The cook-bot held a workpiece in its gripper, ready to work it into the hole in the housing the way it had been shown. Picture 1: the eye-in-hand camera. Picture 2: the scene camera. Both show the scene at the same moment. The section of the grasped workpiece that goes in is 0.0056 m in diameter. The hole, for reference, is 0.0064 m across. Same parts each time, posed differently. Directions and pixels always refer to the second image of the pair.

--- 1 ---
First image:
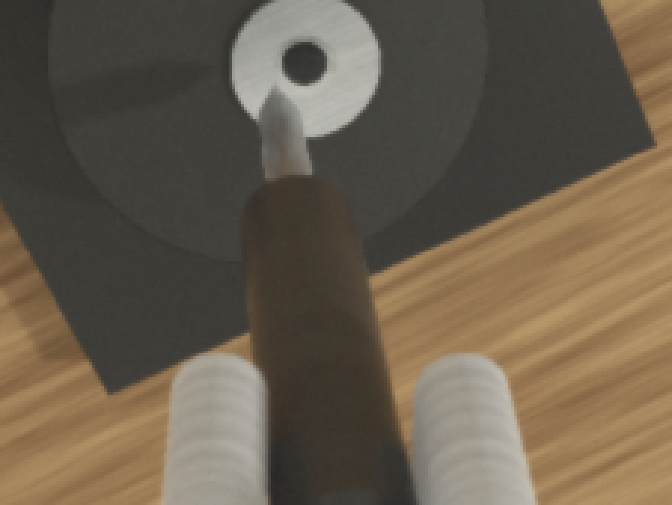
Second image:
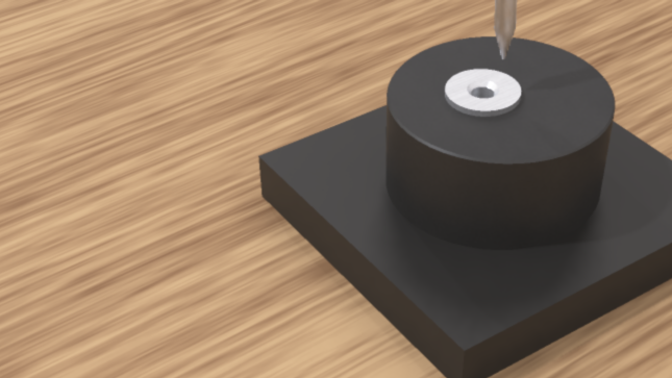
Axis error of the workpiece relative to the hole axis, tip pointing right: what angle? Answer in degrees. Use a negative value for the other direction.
+2.3
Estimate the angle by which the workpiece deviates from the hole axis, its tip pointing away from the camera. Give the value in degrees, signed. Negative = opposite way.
-9.9
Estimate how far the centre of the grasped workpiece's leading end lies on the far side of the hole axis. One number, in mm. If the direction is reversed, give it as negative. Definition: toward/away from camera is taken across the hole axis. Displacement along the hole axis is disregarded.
+1.9
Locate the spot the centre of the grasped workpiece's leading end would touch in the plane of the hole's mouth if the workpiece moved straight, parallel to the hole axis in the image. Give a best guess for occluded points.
(500, 86)
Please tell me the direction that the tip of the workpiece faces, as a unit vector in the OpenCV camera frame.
[0.03, 0.84, 0.55]
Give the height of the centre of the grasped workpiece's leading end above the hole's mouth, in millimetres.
8.6 mm

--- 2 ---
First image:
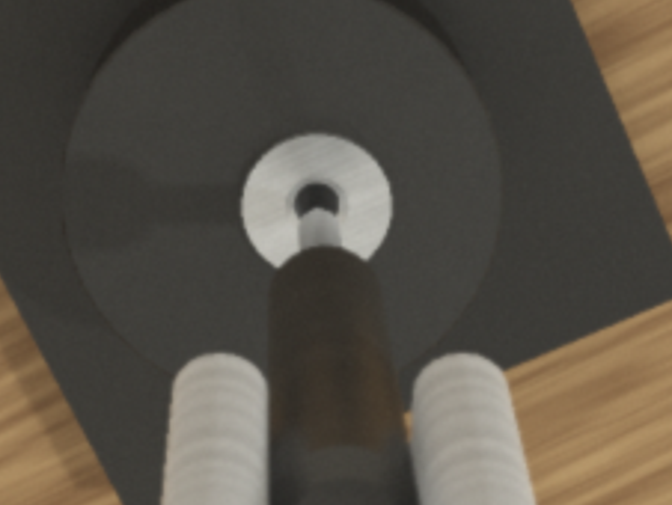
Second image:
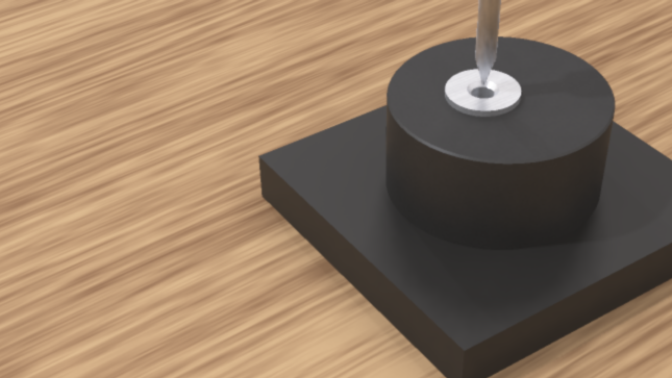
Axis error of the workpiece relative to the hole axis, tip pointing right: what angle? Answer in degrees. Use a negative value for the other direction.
0.0
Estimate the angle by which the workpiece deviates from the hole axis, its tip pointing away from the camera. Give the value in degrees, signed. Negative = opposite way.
0.0
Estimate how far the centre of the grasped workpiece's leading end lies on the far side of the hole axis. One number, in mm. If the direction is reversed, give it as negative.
0.0
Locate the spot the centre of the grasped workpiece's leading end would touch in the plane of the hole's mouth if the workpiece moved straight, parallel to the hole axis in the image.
(483, 89)
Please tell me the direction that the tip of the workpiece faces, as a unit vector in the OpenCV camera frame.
[0.01, 0.73, 0.69]
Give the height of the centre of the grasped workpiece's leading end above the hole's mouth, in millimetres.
1.7 mm

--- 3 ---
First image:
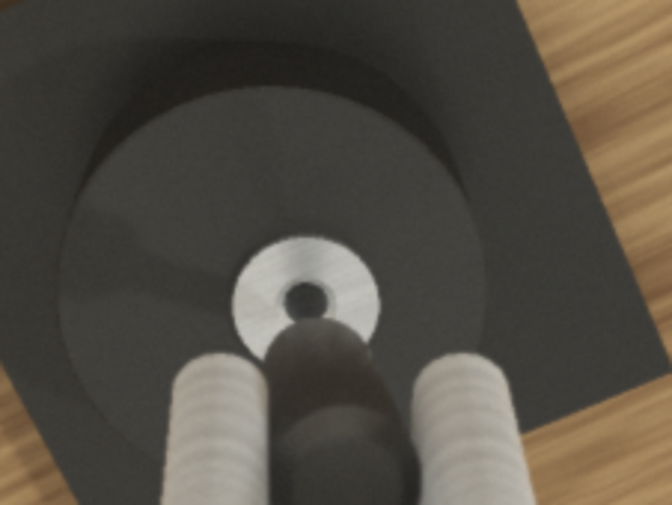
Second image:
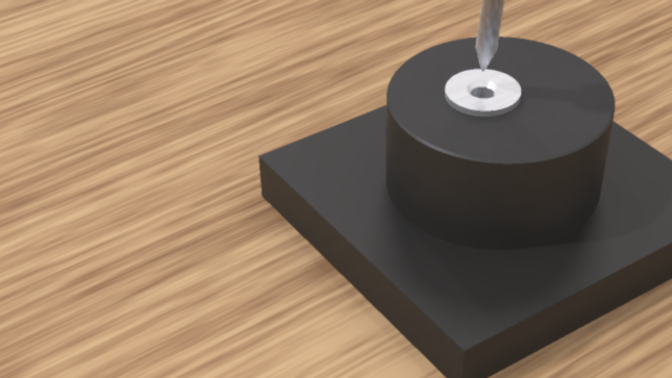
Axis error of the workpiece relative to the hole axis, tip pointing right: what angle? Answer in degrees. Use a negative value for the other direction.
-3.0
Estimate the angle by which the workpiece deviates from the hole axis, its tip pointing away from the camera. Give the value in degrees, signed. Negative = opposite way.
+13.5
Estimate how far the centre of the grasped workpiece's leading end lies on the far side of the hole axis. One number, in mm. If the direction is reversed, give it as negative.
+1.3
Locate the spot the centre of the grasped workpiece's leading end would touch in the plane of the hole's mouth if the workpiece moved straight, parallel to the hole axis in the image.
(481, 86)
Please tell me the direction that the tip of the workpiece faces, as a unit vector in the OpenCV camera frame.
[-0.01, 0.54, 0.84]
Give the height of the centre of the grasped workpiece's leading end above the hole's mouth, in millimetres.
5.1 mm
